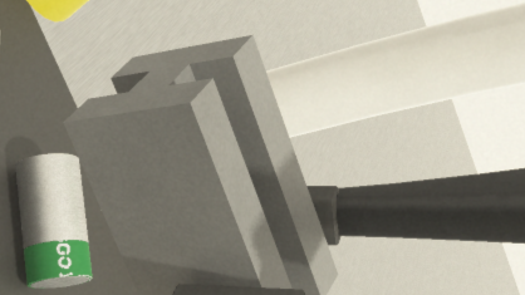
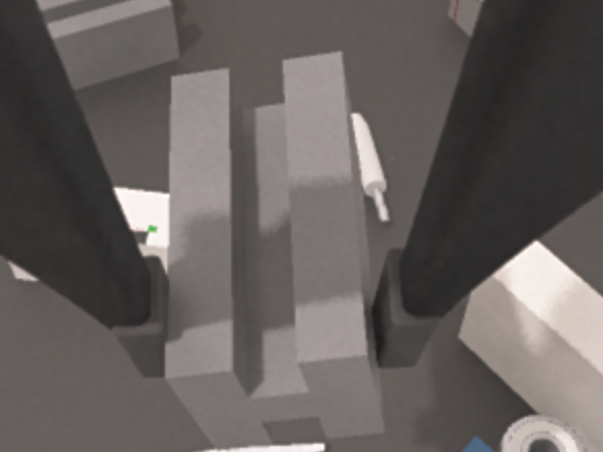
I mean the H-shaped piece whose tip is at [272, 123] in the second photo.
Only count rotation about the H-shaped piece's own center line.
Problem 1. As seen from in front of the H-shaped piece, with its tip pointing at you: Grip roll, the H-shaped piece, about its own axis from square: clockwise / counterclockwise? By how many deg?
Clockwise, 10°

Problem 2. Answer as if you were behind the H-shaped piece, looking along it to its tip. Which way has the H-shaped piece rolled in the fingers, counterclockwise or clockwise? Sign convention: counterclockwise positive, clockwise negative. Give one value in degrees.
10

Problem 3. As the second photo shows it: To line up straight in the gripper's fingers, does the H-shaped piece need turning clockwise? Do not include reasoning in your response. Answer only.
Yes

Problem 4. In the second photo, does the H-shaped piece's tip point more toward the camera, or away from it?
Away
